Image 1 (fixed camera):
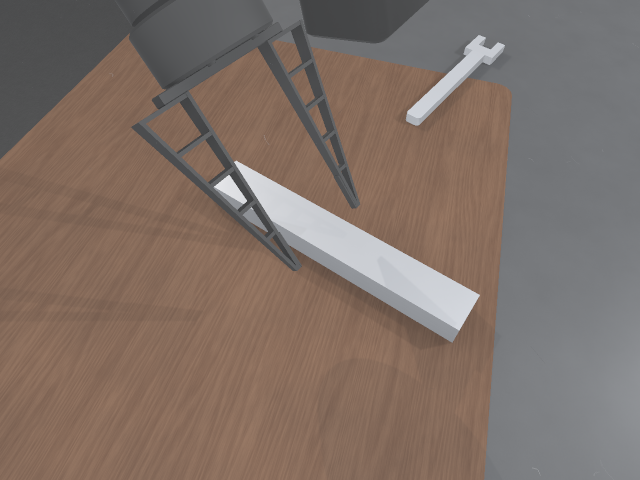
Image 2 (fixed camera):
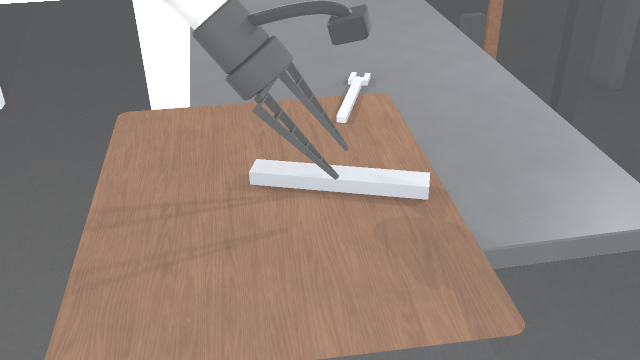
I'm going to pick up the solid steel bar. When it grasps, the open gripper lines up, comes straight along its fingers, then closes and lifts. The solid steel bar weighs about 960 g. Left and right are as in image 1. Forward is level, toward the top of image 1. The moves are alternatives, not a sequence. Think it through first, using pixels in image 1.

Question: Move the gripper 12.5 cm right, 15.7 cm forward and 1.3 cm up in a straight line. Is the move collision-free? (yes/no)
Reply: Path of the gripper's tip: (328, 235) to (475, 84)
Height above the table: 4.2 cm to 5.6 cm
Nothing is in the way.
Answer: yes

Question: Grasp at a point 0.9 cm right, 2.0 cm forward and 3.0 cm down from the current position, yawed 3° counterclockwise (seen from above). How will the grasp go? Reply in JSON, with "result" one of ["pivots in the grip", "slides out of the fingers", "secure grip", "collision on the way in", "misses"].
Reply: Open fingertips: (314, 267) and (359, 214)
Their height above the table: 1.2 cm
Way in: clear.
The fingers overlap it by 0.9 cm from their tips.
Width at the pads: 3.2 cm
Once gripped, the pads press on it head-on.
Weight: about 960 g
Center of mass: (333, 242)
The pads can hold that.
Answer: {"result": "secure grip"}

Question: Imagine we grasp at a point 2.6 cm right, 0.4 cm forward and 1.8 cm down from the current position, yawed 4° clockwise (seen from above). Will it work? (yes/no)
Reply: Open fingertips: (336, 275) and (389, 223)
Their height above the table: 2.4 cm
Way in: clear.
Between the pads: nothing. They close 0.7 cm short of it.
Answer: no

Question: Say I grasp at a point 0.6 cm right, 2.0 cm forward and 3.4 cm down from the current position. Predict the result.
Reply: Open fingertips: (308, 269) and (355, 218)
Their height above the table: 0.8 cm
Way in: clear.
The fingers overlap it by 1.4 cm from their tips.
Width at the pads: 3.2 cm
Once gripped, the pads press on it head-on.
Weight: about 960 g
Center of mass: (333, 242)
The pads can hold that.
Answer: It's held firmly, and lifts cleanly.

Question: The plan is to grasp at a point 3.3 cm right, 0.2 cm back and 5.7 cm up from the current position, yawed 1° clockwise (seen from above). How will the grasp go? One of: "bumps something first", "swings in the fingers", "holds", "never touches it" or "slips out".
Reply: Open fingertips: (361, 208) and (419, 149)
Their height above the table: 10.0 cm
Way in: clear.
Between the pads: nothing. They close 10.5 cm short of it.
Answer: never touches it
